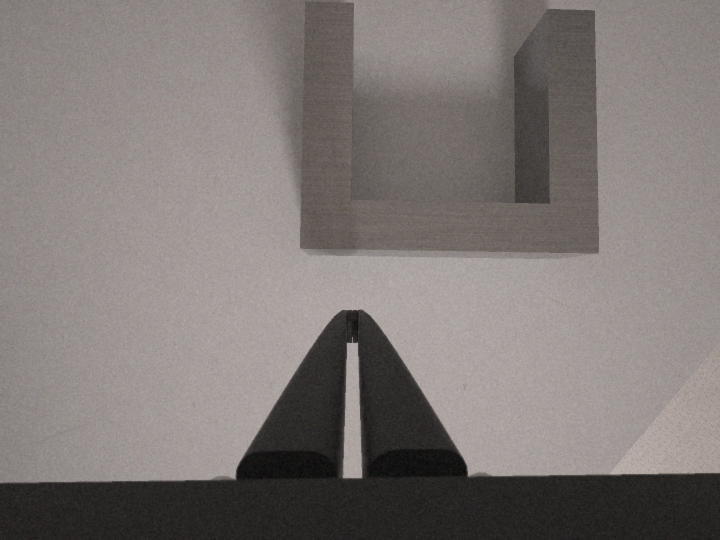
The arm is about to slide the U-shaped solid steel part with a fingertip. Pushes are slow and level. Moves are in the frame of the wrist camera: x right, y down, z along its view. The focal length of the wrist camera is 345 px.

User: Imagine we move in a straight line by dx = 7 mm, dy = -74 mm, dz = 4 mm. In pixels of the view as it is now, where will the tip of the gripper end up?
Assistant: (367, 166)

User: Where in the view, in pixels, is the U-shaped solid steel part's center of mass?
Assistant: (441, 167)

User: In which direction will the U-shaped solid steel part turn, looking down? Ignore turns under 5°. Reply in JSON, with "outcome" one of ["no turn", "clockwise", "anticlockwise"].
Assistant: {"outcome": "clockwise"}

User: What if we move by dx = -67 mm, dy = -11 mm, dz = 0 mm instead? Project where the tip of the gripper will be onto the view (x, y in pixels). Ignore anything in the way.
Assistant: (212, 296)

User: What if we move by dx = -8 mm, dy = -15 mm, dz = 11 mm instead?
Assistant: (337, 288)
